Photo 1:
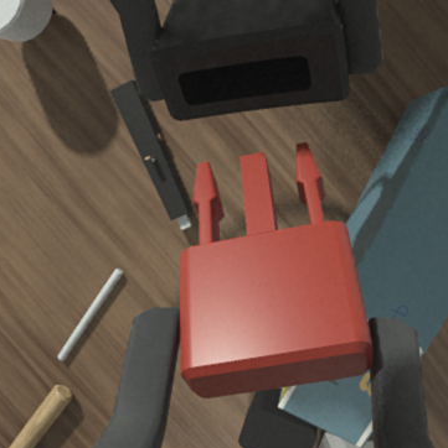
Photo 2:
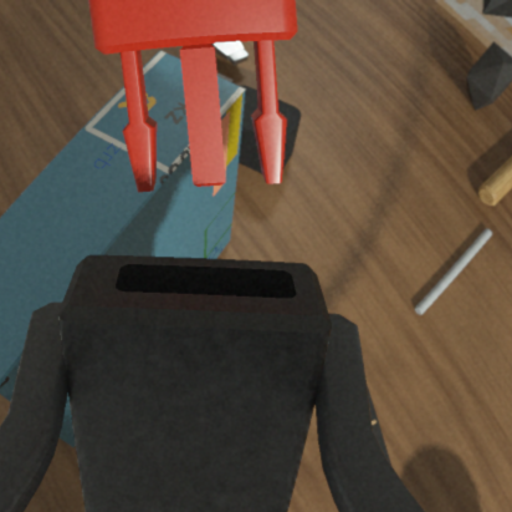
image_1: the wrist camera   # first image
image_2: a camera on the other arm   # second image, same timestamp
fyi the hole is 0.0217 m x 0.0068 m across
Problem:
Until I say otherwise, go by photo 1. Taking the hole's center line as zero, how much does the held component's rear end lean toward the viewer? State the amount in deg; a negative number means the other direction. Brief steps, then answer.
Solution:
Tip at (255, 164)
30 mm back along its center line: (272, 314)
If it were straight, that would be at (244, 304)
The difference has a component of 9.1 px away from the viewer
At about 4.52 px/mm, that's 9.1 / 4.52 = 2.0 mm
Its rear end leans asin(2.0 / 30) = 4° that way, so its tip points toward the viewer
=> -4

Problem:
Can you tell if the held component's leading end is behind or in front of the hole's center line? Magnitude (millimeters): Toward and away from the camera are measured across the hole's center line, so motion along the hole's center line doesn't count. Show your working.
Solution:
Photo 1: tip at (255, 164), hole at (244, 80)
Photo 2: tip at (209, 181), hole at (206, 280)
Let g be the gap along the axis, d the offset away from photo 1's camera, and s the offset to the right in photo 1
s ≈ 3.0 mm
In photo 1 it looks 13.9 mm out along the axis: 0.5 g + 0.87 d - 0.03 s = 13.9
In photo 2 it looks 13.2 mm out along the axis: 0.86 g + 0.49 d + 0.13 s = 13.2
Solving: g = 8.5 mm, d = 11.2 mm
=> Behind, 11.2 mm

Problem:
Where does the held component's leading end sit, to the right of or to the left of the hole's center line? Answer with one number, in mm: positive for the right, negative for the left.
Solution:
3.0

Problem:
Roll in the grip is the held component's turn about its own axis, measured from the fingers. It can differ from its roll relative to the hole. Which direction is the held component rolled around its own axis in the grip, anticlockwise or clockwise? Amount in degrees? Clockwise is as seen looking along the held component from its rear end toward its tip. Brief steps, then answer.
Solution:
Across its tip, its midline runs from (201, 175) to (310, 154)
Square in the fingers, that would run from (199, 168) to (310, 161)
So it's rolled about 11° anticlockwise
=> Anticlockwise, 11°

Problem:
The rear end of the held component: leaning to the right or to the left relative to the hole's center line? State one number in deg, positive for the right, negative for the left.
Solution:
7

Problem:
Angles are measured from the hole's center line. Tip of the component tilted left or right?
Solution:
Left
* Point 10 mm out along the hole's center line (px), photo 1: (240, 112)
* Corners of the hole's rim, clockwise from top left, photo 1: (176, 74), (306, 54), (312, 89), (186, 106)
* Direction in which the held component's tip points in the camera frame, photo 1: [-0.05, -0.87, 0.49]
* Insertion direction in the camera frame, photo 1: [0.08, -0.83, 0.55]
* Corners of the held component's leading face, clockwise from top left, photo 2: (141, 181), (276, 172), (282, 183), (137, 192)
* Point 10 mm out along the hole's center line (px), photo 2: (209, 204)
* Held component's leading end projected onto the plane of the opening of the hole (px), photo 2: (207, 237)
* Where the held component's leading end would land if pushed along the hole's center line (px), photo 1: (257, 136)
